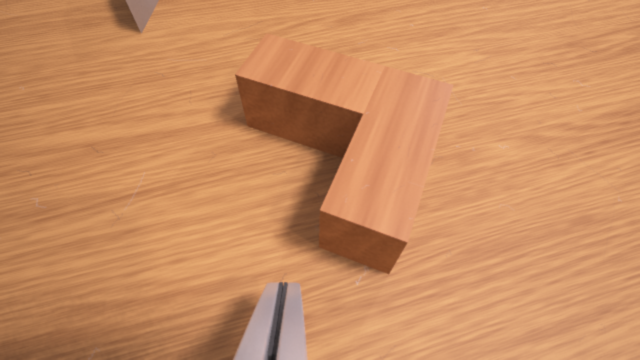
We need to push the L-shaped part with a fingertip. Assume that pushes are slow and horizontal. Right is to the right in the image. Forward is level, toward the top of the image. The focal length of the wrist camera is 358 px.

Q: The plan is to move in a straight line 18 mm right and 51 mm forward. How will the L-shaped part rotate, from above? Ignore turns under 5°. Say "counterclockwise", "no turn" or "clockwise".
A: no turn
